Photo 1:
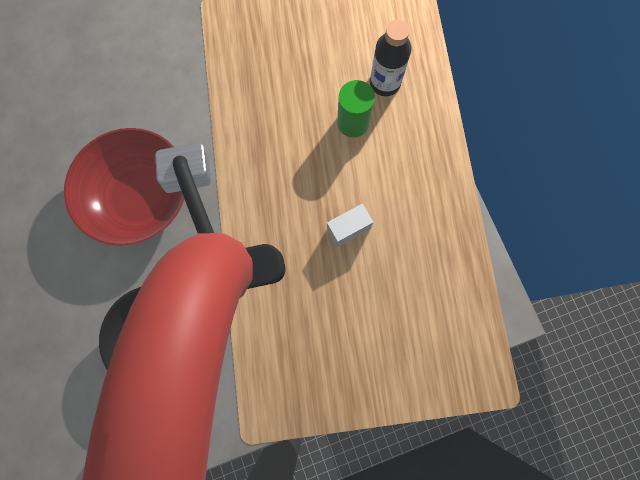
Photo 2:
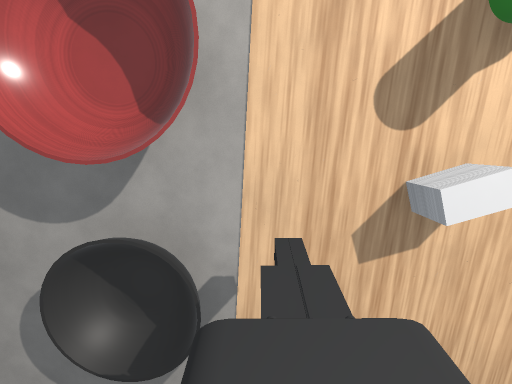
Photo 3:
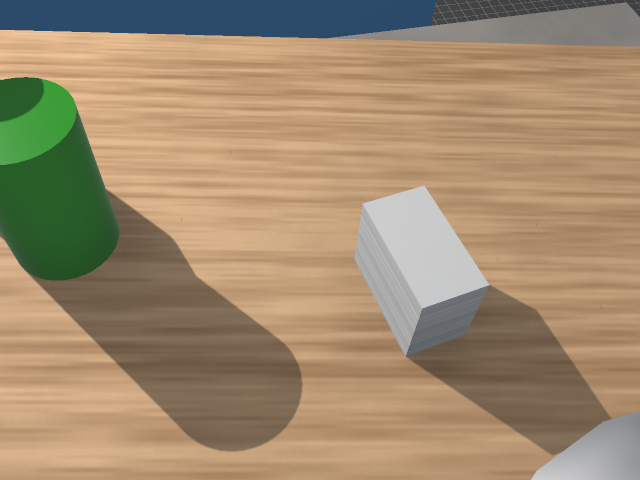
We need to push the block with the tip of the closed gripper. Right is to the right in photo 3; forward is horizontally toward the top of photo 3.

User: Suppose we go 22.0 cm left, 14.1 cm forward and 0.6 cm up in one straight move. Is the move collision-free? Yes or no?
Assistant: No
